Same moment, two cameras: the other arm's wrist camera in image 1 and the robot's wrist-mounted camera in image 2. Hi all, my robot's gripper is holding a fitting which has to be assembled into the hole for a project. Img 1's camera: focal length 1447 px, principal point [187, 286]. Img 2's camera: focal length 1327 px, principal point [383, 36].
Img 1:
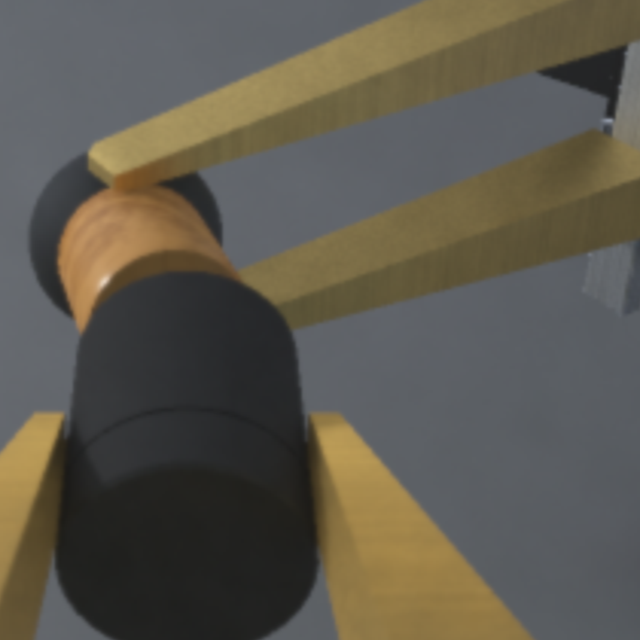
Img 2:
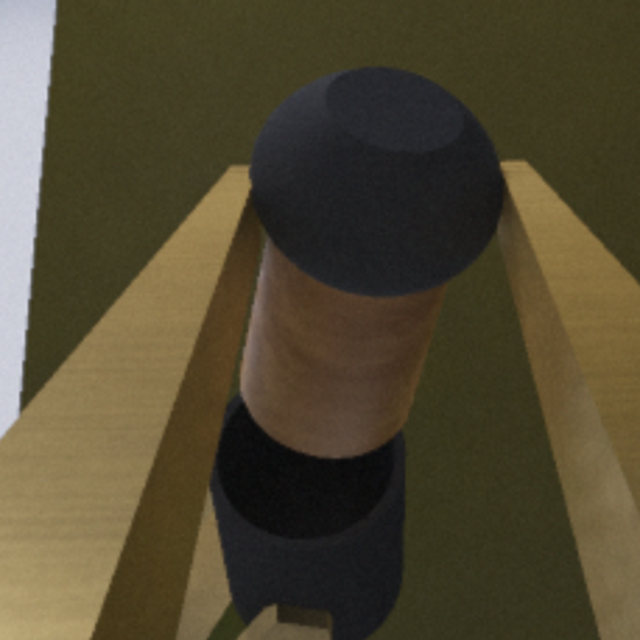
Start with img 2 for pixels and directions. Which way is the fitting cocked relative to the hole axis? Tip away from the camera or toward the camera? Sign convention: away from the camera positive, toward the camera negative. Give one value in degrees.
-10.7
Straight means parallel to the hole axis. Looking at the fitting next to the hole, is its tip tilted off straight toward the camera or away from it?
Its tip is tilted off toward the camera.
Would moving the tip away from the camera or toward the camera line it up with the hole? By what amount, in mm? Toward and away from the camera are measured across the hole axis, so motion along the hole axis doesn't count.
toward, 2 mm
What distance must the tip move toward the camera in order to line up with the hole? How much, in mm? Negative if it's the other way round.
2
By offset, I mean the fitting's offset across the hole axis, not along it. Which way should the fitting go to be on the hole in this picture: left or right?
left
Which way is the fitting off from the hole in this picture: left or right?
right
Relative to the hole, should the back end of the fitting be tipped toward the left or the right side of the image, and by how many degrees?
Toward the left side, 12.5 degrees
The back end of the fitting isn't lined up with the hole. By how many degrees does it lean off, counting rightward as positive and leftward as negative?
+12.5°
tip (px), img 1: [169, 327]
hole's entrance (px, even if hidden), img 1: [187, 364]
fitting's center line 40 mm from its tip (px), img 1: [123, 233]
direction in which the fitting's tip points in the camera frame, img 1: [0.20, 0.35, -0.91]
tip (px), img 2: [324, 390]
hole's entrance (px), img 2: [306, 453]
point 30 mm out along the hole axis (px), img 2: [296, 333]
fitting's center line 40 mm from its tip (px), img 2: [382, 161]
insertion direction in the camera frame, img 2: [0.00, 0.72, 0.70]
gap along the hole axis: 13 mm
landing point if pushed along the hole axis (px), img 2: [327, 437]
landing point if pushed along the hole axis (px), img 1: [168, 382]
